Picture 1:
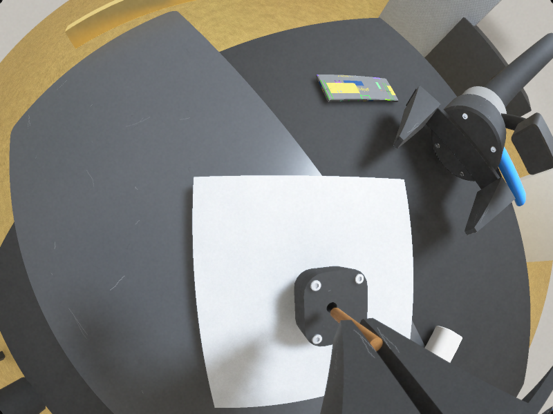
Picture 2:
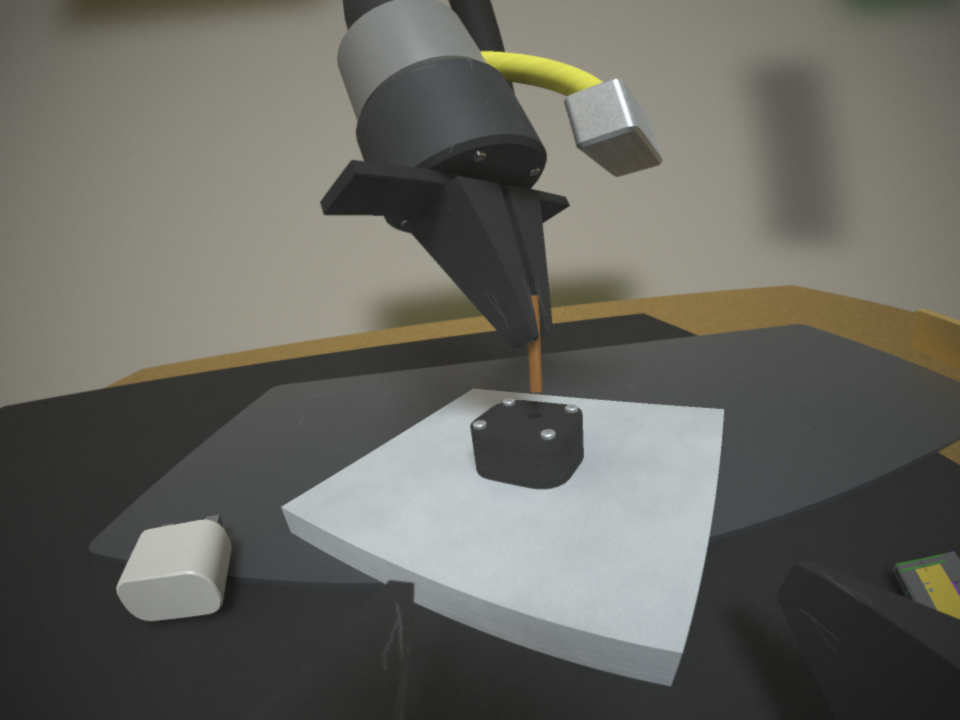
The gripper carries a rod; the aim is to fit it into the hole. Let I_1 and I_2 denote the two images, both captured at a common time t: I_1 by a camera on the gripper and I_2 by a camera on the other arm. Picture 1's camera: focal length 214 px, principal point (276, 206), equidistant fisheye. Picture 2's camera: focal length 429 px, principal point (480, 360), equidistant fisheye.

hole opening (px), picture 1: (331, 307)
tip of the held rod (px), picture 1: (335, 312)
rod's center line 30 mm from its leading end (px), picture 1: (367, 338)
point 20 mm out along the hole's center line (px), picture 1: (351, 320)
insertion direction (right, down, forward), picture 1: [-0.16, 0.18, 0.97]
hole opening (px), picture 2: (533, 415)
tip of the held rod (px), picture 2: (536, 390)
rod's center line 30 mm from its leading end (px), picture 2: (532, 311)
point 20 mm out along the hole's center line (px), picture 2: (529, 365)
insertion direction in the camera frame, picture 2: [0.12, 0.96, 0.26]
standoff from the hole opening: 9.2 mm
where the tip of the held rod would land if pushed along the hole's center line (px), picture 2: (537, 413)
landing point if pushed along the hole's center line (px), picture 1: (327, 307)
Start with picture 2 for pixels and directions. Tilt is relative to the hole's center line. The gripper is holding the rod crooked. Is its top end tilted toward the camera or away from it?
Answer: away
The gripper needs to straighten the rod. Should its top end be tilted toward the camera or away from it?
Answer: toward
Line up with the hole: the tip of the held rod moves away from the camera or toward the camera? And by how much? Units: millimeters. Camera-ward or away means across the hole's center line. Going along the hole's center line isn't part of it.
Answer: toward, 1.8 mm
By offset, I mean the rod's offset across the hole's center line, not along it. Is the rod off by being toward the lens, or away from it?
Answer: Away from the lens, 1.8 mm.
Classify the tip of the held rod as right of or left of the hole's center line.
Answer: right
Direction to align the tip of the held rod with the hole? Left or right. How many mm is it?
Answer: left, 1.6 mm
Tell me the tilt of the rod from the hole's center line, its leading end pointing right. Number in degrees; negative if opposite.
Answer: -3
